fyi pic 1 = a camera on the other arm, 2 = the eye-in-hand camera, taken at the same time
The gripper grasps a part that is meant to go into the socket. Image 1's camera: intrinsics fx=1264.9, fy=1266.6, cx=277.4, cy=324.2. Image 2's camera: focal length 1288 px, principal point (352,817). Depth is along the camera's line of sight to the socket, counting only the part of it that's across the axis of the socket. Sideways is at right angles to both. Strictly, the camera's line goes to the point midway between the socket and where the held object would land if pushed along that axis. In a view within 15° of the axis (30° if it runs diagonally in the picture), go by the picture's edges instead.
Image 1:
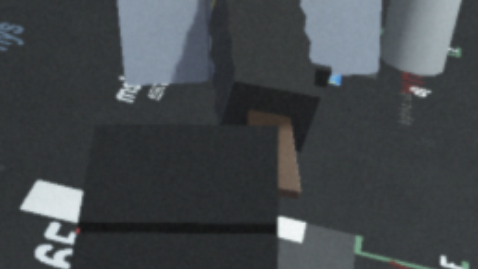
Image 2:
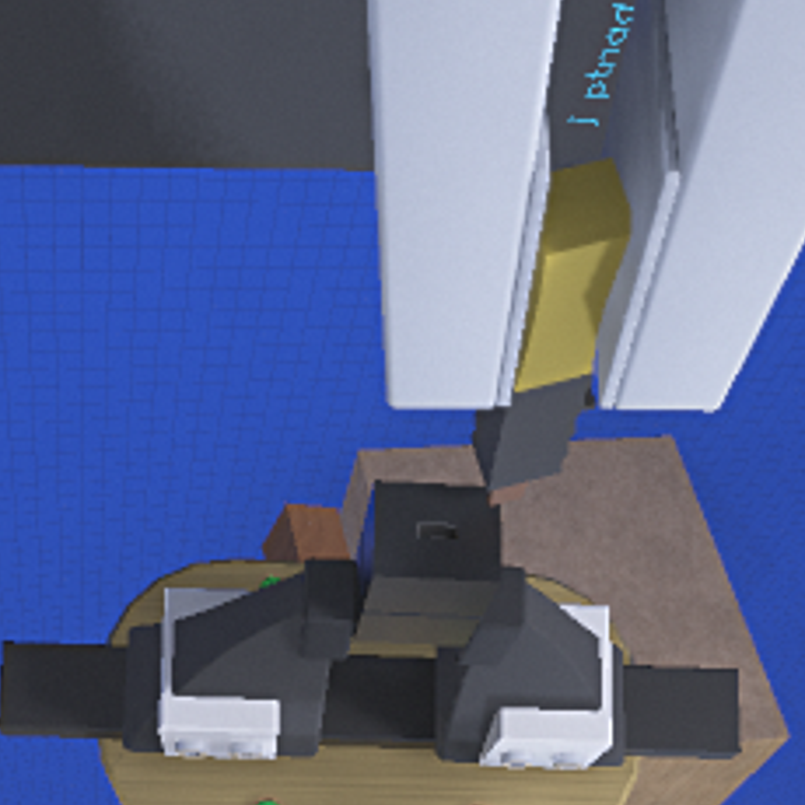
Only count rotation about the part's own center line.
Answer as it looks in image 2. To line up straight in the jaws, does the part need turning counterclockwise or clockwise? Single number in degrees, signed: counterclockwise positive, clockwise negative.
-16.1
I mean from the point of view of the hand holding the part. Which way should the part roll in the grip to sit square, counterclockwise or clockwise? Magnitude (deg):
Clockwise, 16.1 degrees
